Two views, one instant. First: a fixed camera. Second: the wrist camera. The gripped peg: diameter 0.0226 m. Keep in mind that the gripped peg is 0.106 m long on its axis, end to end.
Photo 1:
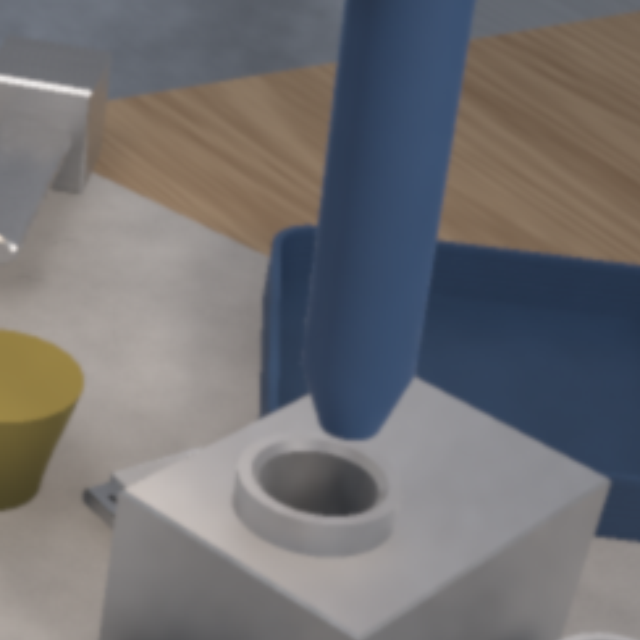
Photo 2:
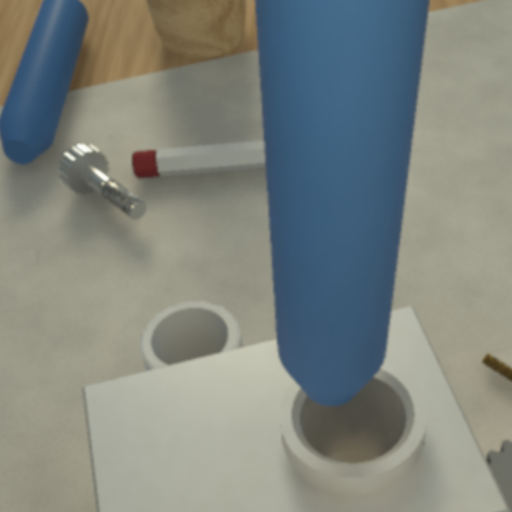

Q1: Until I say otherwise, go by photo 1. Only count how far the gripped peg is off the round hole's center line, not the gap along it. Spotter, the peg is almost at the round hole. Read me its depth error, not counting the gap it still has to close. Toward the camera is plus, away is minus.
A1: -2.9 mm

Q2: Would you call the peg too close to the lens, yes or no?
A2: No

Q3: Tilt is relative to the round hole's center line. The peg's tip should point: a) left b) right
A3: a

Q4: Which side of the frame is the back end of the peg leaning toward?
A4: Left

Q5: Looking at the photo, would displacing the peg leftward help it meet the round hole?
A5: Yes

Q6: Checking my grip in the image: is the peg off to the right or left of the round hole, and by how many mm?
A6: Right, 3.7 mm

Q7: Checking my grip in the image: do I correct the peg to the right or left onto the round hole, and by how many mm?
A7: Left, 3.7 mm
